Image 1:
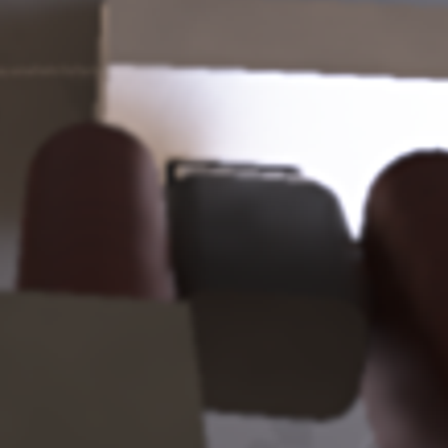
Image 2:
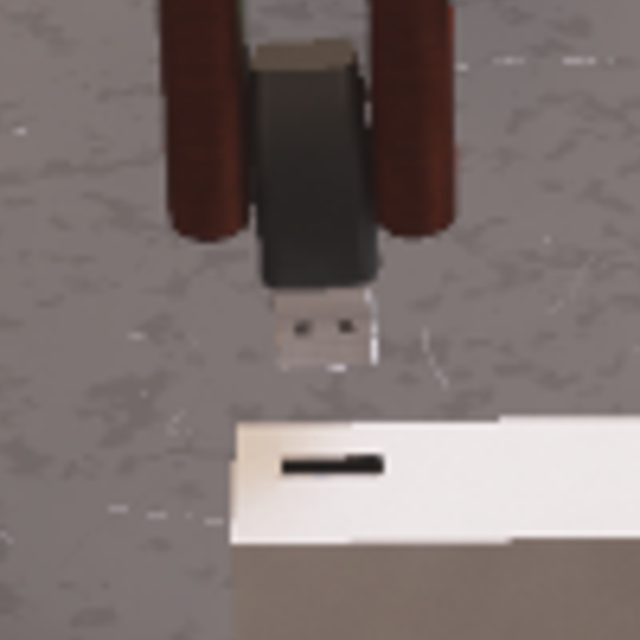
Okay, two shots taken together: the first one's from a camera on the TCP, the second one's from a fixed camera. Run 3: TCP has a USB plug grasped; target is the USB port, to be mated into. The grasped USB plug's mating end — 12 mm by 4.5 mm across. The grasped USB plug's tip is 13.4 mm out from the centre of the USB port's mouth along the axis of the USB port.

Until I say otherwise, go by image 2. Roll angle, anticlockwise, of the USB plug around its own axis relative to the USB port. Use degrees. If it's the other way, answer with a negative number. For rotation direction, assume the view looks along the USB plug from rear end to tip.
-1

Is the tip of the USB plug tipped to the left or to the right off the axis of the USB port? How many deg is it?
right, 2 deg

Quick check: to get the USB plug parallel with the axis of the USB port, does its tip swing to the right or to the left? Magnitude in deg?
left, 2 deg

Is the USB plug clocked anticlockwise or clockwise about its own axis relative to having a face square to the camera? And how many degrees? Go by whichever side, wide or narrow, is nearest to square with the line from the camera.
Unclear from this view: somewhere between 28 deg clockwise and 3 deg anticlockwise. A closer look or another angle would help.

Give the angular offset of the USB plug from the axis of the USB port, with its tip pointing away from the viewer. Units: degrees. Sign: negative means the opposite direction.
-1

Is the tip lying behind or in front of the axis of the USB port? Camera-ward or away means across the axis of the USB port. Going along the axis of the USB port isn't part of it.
behind

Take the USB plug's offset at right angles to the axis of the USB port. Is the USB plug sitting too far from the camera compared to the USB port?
Yes
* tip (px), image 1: (245, 195)
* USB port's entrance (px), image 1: (231, 188)
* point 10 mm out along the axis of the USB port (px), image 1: (239, 219)
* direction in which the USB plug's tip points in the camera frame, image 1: [0.06, -0.34, 0.94]
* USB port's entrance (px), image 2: (331, 466)
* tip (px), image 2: (327, 359)
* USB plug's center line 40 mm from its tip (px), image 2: (303, 64)
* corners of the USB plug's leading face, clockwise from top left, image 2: (279, 353), (376, 348), (376, 365), (278, 370)
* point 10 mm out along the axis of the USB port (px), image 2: (328, 395)
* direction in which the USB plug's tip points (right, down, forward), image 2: [0.10, 0.89, 0.44]
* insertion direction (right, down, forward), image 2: [0.06, 0.89, 0.45]
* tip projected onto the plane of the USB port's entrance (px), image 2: (331, 454)
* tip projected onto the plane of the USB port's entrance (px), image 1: (234, 156)

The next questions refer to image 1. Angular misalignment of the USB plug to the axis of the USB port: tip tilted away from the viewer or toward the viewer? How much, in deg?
away, 1 deg
